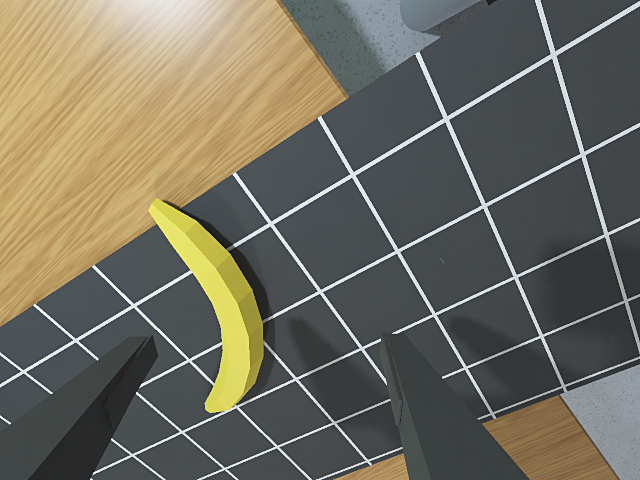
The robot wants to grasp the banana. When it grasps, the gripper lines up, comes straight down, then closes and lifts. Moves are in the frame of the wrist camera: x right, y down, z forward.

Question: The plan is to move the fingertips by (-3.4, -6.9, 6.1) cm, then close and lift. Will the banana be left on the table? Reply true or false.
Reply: true
